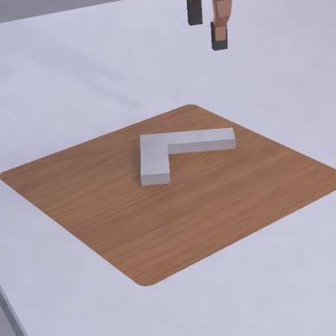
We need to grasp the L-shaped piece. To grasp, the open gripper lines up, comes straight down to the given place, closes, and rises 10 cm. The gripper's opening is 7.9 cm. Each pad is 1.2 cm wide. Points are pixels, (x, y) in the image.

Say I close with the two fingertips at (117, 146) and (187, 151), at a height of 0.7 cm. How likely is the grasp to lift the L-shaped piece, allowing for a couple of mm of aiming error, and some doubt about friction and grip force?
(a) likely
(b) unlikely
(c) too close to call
a
